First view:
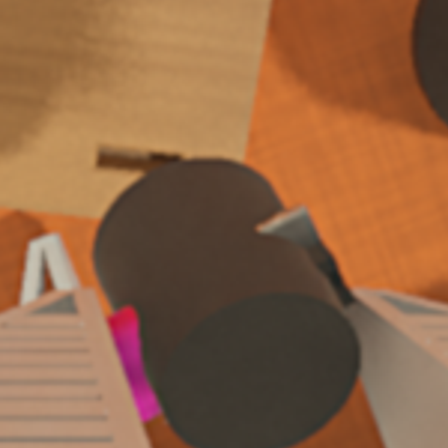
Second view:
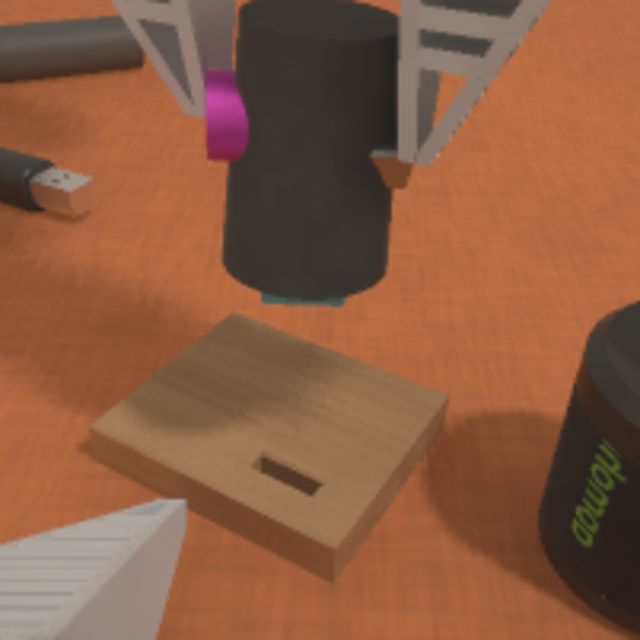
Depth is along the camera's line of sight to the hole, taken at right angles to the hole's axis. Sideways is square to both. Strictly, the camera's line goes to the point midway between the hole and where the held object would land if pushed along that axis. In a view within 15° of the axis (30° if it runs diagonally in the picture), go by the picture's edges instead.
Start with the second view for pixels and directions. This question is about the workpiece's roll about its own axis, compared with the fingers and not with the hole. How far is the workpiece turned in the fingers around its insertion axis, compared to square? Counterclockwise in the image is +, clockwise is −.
27°
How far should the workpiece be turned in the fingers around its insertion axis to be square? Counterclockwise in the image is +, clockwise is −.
-27°
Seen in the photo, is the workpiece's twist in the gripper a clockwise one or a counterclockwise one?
It's a counterclockwise twist.
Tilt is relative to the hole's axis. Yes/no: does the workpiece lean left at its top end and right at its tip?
no
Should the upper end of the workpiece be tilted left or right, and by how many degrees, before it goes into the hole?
Left, 3 degrees
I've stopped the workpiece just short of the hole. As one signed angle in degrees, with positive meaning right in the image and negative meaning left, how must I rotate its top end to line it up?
-3°
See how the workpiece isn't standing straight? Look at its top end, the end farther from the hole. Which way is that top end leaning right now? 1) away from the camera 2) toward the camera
2
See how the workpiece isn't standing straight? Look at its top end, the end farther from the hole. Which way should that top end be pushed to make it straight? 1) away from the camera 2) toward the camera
1
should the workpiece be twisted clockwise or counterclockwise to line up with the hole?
clockwise
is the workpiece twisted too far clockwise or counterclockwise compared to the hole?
counterclockwise
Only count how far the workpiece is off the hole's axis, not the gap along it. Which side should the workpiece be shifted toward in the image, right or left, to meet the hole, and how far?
Left, 2.2 mm
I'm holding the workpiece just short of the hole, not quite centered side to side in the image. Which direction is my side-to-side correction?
Leftward.
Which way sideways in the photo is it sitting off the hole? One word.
right
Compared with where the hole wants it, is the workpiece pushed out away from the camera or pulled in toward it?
Pushed out
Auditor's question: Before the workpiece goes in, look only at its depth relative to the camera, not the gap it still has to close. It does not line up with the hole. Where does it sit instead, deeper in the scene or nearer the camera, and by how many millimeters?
Deeper in the scene, 2.6 mm
